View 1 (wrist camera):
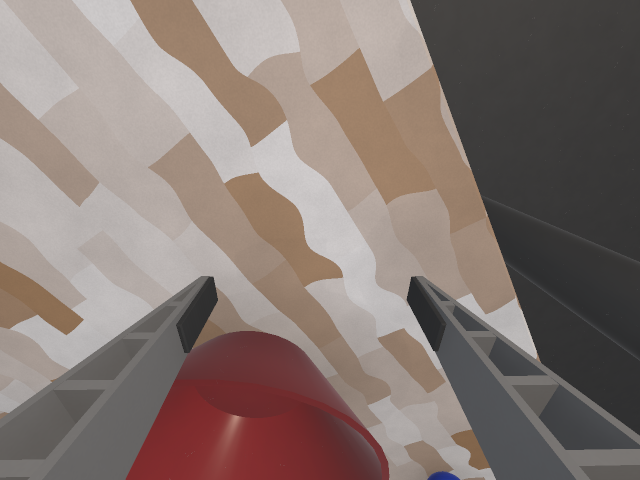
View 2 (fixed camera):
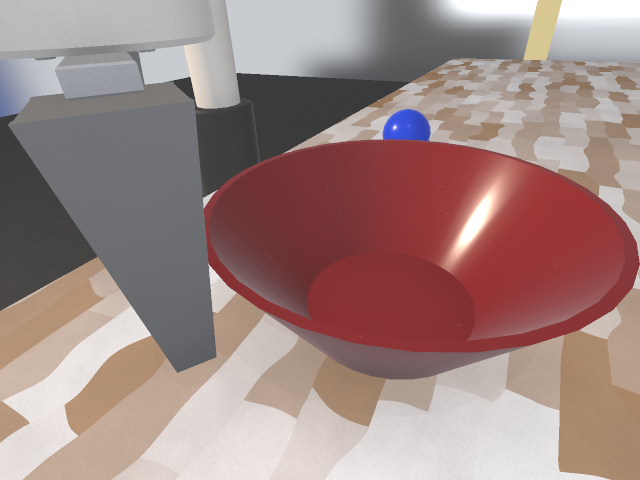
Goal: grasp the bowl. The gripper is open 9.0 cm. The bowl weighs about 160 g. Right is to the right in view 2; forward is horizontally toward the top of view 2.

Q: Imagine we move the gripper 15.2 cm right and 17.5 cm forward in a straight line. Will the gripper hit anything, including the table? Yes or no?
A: Yes
